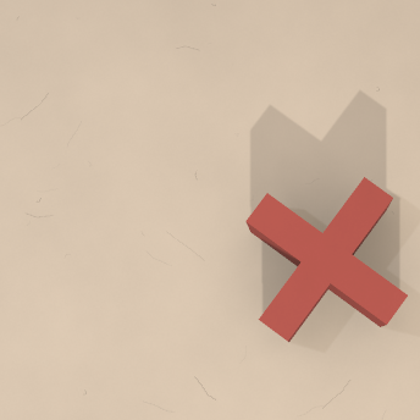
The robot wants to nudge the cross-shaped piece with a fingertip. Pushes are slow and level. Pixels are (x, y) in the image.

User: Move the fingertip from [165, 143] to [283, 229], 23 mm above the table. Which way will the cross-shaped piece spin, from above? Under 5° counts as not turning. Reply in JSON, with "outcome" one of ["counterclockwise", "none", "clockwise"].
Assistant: {"outcome": "none"}

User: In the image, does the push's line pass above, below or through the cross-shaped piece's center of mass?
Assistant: Through it

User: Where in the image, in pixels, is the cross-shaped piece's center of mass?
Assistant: [325, 262]

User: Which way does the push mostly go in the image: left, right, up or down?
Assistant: right
